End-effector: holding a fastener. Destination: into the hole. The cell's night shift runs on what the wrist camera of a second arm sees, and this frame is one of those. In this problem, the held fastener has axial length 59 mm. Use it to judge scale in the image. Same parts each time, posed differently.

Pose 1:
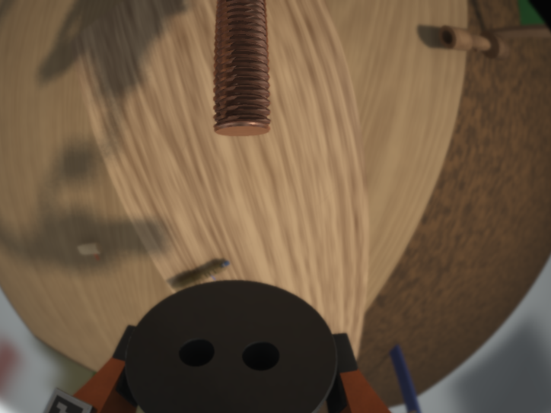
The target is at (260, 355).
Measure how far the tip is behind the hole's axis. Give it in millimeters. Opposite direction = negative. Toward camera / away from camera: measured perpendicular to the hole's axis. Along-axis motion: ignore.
0
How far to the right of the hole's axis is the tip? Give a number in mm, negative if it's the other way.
-4
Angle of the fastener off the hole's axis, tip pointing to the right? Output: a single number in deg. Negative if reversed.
1
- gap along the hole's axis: 59 mm

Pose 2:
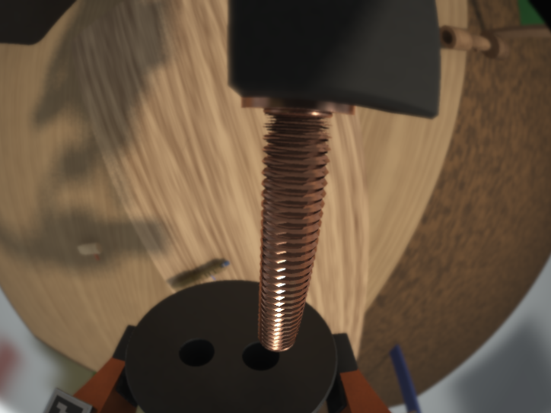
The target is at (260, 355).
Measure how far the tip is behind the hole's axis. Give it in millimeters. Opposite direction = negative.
-1
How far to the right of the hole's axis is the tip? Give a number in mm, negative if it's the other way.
4
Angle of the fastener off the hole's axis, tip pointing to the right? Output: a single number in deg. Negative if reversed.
-1
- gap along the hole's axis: 12 mm

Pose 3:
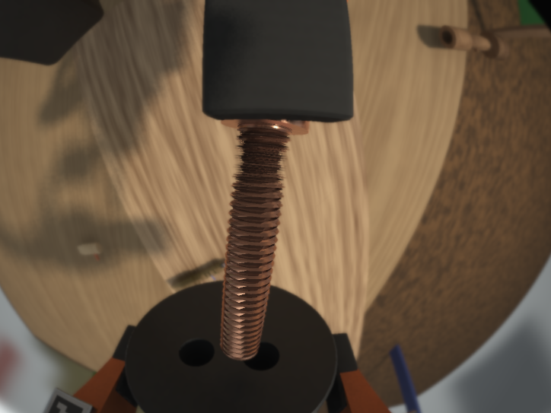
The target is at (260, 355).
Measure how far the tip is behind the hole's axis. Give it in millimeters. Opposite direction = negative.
-4
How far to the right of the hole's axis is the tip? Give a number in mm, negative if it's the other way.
-6
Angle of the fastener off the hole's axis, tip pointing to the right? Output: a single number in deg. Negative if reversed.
-7
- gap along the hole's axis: 10 mm

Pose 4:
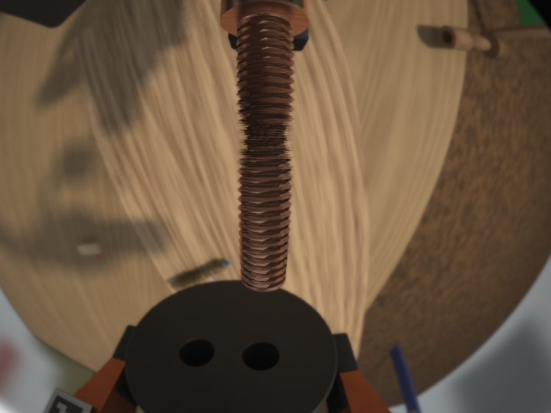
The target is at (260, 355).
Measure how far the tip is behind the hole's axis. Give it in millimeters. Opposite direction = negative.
0
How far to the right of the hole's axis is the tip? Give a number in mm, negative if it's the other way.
0
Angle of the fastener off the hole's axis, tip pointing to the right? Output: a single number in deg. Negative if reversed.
0
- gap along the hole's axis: 29 mm
